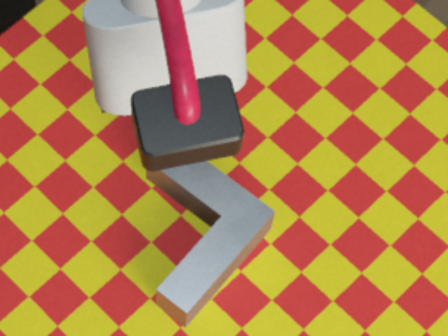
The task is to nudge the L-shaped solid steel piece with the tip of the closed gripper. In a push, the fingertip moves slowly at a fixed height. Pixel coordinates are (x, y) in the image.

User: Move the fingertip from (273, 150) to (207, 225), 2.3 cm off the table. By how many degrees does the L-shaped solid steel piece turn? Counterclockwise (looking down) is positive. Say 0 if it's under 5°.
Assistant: 0
